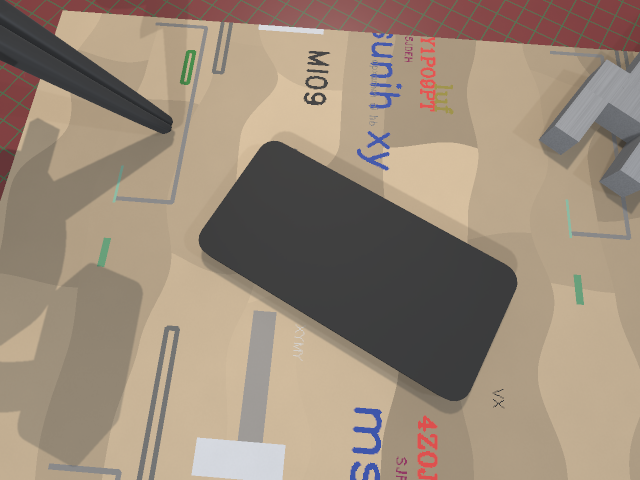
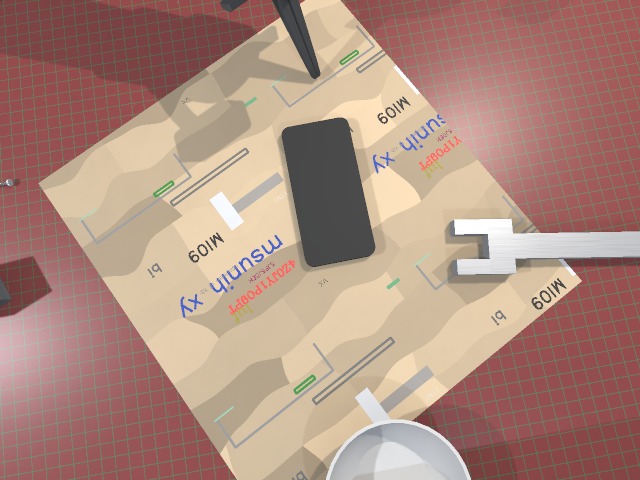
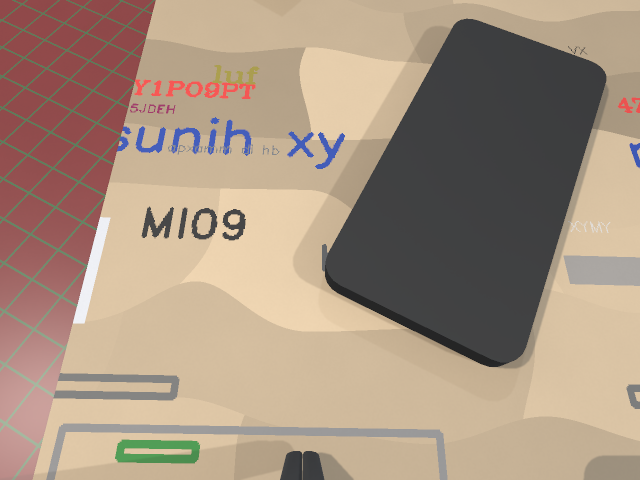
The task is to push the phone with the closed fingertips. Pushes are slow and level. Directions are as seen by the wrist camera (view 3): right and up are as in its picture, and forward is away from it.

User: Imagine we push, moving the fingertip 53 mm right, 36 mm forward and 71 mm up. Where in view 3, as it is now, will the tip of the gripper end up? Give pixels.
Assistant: (445, 223)

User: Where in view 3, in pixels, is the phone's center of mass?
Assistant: (479, 163)

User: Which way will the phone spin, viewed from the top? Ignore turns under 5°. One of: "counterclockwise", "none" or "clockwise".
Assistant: none
